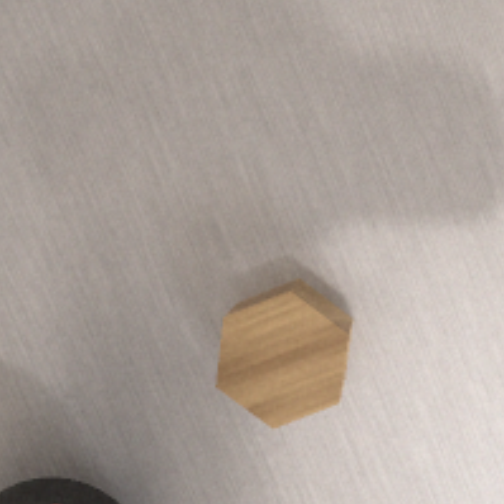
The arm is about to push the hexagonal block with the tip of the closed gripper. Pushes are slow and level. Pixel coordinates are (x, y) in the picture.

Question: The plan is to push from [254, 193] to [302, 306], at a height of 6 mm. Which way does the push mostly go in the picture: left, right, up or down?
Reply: down

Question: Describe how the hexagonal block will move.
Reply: It slides, and turns clockwise by about 25° (seen from above).
